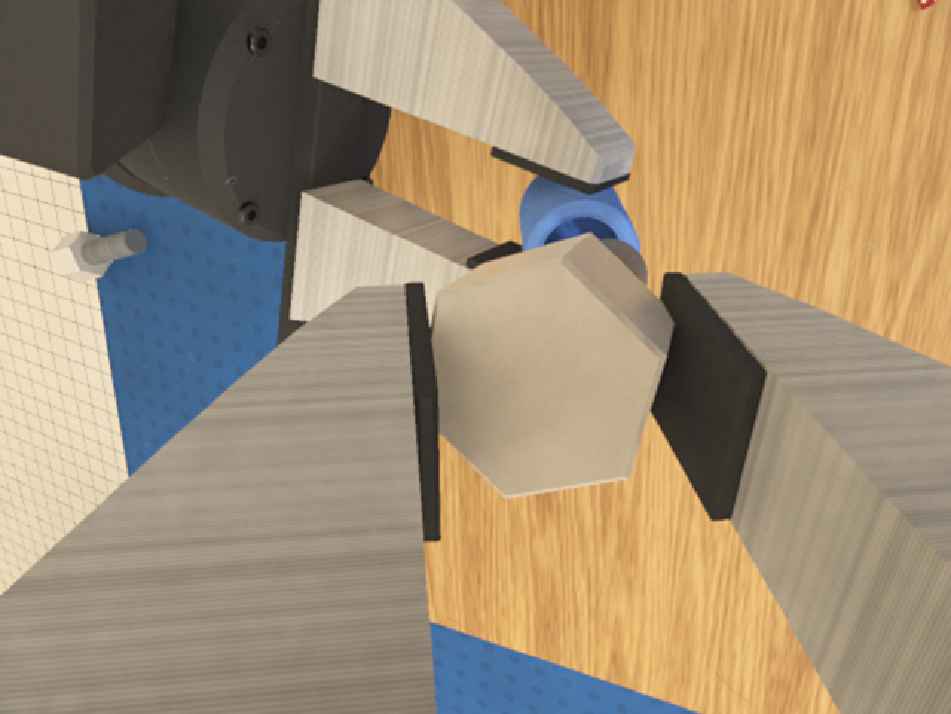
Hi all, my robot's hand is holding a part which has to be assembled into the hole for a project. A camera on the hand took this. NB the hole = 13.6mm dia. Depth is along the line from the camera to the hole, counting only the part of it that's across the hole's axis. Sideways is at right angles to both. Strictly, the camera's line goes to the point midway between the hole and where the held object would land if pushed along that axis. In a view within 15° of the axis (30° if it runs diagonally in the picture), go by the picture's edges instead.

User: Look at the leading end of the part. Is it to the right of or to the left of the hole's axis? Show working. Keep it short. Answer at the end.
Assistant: Leading end at (608, 277), hole at (582, 257)
Gap along the axis ≈ 8.8 mm
Pushed straight in, it lands at (601, 257)
Its miss has a component of 18.7 px right
Scale that way ≈ 6.06 px/mm
Offset = 18.7 / 6.06 = 3.1 mm
Final answer: right

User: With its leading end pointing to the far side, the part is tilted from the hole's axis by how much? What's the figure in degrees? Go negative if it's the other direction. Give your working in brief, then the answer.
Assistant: Leading end at (608, 277)
50 mm back along its center line: (537, 377)
If it were straight, that would be at (680, 475)
The difference has a component of 117.2 px to the near side
At about 8.5 px/mm, that's 117.2 / 8.5 = 13.8 mm
Its rear end leans asin(13.8 / 50) = 16° that way, so its leading end points to the far side
Final answer: 16

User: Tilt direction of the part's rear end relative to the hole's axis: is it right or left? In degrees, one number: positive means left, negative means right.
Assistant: 11
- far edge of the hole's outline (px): (593, 292)
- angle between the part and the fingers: 27 degrees
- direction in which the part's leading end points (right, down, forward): [0.30, -0.29, 0.91]
